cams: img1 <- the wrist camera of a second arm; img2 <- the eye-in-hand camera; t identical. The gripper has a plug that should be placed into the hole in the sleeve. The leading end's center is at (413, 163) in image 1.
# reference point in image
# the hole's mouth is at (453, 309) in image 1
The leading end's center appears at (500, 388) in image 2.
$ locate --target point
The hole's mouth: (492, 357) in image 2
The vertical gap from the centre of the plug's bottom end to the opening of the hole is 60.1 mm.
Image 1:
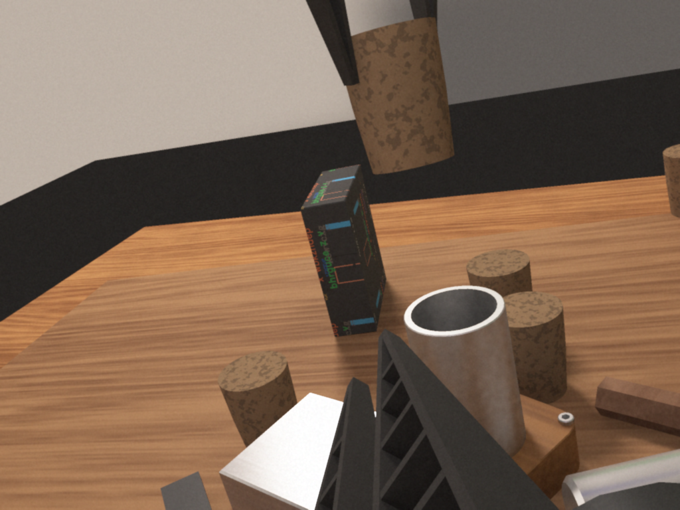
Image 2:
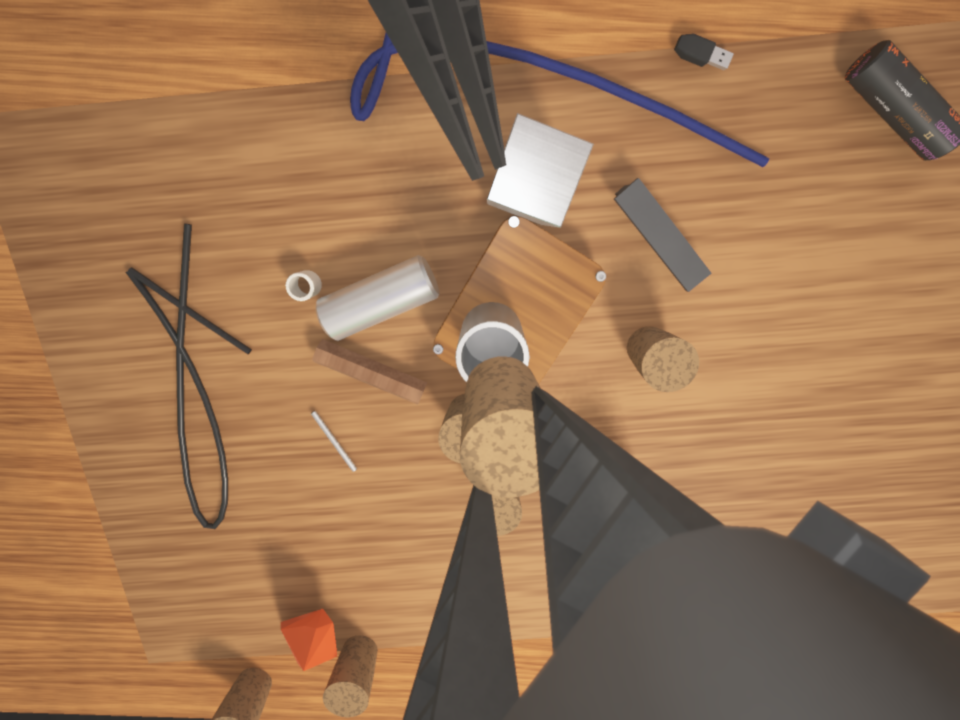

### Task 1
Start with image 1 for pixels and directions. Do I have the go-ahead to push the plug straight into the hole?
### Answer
Not yet. Swing the plug's rear end 10° toward the viewer, pivoting on its leading end. Move the plug 4.0 mm to the right and 3.2 mm away from the viewer. Then push it straight in.
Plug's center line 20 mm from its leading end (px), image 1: (400, 106)
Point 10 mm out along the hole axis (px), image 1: (448, 285)
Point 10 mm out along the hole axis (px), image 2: (492, 363)
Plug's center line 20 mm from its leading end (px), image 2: (505, 414)
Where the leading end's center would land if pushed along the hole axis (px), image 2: (498, 350)
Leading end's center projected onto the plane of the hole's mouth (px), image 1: (443, 314)
